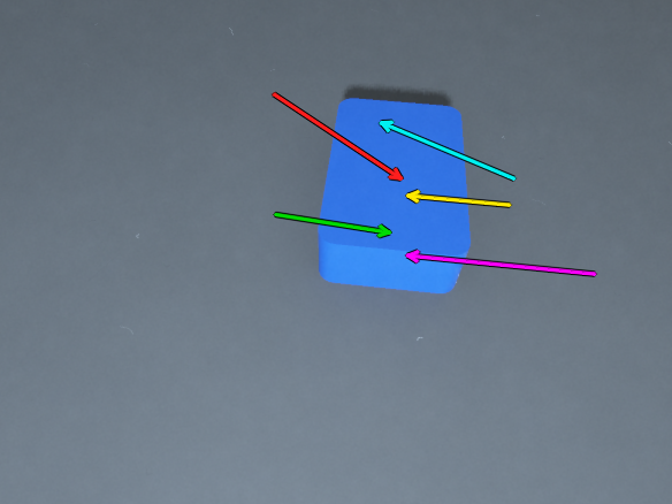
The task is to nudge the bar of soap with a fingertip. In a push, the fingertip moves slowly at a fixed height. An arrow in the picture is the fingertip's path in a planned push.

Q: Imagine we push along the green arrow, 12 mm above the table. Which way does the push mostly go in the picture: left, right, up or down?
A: right

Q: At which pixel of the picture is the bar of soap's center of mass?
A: (393, 188)

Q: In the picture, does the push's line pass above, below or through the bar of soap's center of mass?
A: Below it

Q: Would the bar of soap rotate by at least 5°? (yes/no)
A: yes
